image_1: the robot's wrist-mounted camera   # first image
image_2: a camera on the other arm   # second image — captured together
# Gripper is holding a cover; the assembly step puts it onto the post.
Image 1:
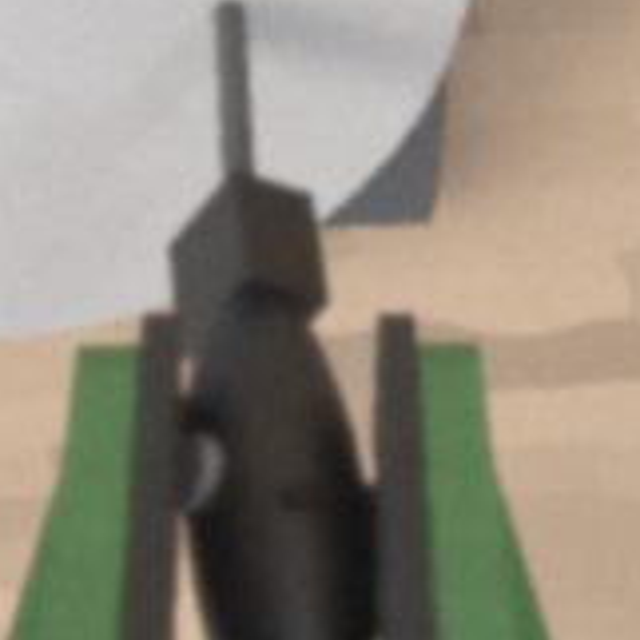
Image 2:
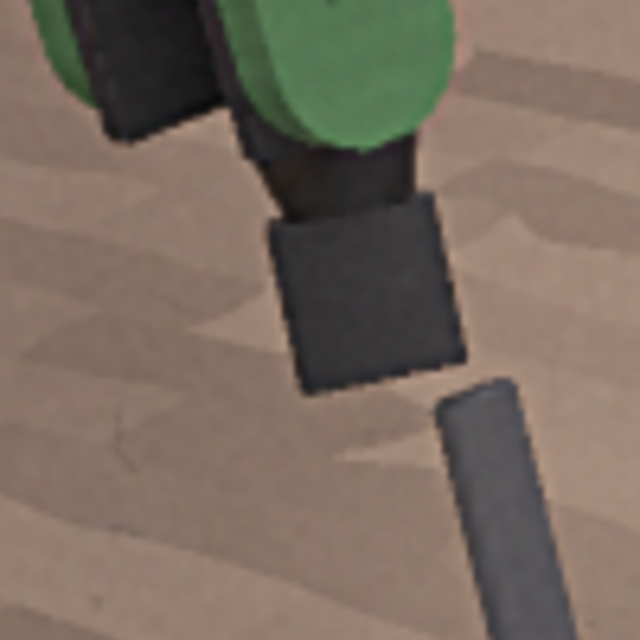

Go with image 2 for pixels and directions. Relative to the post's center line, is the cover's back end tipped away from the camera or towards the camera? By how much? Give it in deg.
Away, 5°
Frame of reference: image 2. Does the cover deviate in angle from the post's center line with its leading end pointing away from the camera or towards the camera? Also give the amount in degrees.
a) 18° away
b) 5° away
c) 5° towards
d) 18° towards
c
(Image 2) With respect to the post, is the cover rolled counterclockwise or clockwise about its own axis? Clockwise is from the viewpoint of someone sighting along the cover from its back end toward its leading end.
Clockwise
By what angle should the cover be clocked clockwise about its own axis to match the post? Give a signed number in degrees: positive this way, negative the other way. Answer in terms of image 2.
-31
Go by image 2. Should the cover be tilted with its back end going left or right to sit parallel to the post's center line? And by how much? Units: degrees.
Left, 2°
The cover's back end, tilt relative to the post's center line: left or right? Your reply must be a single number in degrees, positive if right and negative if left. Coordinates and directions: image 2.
2
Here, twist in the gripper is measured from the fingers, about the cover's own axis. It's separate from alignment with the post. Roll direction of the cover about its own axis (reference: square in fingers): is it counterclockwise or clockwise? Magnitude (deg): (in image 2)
Clockwise, 32°
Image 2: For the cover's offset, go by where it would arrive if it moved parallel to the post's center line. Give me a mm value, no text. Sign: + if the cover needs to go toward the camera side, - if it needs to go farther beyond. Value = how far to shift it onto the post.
-2.9
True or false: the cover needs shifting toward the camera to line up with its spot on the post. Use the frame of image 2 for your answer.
False
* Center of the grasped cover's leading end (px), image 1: (239, 218)
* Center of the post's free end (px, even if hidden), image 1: (241, 241)
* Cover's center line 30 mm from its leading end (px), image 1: (289, 607)
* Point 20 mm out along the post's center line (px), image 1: (253, 468)
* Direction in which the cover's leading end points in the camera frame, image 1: [-0.13, -0.74, 0.66]
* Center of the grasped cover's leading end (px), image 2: (385, 374)
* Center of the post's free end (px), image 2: (473, 390)
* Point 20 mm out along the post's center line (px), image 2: (390, 52)
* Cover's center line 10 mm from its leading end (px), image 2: (347, 200)
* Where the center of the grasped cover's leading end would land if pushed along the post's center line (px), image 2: (396, 420)
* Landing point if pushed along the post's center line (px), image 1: (237, 189)
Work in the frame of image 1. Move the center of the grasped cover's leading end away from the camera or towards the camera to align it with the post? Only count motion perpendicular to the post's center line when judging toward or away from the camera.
Away
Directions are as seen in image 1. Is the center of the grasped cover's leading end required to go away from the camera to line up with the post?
Yes
